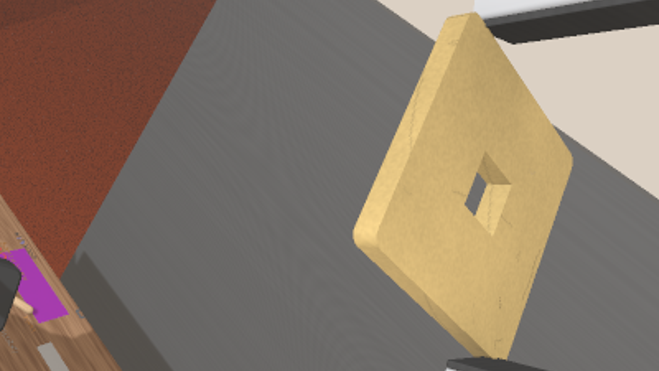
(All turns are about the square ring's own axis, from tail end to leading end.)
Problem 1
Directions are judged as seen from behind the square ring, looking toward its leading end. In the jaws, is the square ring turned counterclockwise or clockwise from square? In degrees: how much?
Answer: 27.7° clockwise
